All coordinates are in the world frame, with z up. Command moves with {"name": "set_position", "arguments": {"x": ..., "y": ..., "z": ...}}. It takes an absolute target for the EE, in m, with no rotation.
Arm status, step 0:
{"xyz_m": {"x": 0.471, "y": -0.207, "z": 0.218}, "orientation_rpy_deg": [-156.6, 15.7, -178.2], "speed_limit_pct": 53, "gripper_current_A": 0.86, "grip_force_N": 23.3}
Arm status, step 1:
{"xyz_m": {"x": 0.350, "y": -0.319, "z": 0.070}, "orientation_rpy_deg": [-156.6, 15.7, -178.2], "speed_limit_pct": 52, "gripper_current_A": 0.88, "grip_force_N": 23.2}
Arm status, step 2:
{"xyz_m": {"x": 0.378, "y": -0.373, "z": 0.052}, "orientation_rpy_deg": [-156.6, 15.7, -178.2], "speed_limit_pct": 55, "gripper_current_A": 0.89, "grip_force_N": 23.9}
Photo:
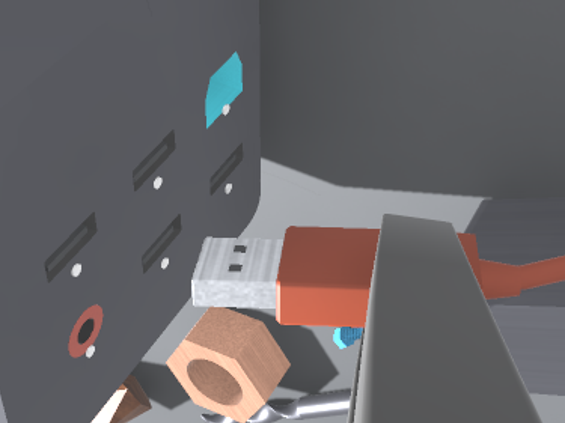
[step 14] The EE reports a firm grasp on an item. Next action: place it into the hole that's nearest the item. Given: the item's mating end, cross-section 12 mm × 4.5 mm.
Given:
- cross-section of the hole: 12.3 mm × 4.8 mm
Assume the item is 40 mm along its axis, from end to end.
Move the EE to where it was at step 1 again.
{"name": "set_position", "arguments": {"x": 0.350, "y": -0.319, "z": 0.070}}
